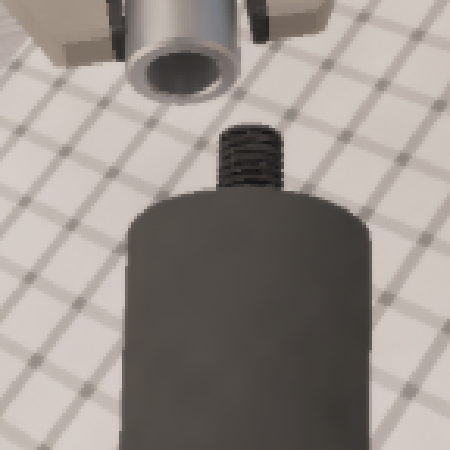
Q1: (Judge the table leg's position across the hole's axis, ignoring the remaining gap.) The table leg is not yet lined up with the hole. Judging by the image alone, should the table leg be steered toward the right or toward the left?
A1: Toward the left
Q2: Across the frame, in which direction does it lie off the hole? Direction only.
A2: right
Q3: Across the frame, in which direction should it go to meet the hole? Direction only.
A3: left
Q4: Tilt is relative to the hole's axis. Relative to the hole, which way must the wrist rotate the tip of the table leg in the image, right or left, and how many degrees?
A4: Left, 4 degrees
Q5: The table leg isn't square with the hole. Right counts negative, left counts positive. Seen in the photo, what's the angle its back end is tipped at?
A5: 4°
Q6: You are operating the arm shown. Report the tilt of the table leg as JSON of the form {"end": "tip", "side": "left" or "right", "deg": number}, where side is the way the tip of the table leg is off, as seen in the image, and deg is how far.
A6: {"end": "tip", "side": "right", "deg": 4}
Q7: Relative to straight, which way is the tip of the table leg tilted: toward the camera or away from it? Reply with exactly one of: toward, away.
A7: toward
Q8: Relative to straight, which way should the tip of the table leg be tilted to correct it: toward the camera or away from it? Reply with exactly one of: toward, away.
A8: away
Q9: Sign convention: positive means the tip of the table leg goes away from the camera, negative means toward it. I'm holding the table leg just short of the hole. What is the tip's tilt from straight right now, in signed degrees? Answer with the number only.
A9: -4
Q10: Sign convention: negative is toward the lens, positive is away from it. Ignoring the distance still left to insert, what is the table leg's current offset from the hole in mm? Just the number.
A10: 4.1
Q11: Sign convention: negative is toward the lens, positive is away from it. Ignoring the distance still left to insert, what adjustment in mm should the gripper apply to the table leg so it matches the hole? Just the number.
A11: -4.1
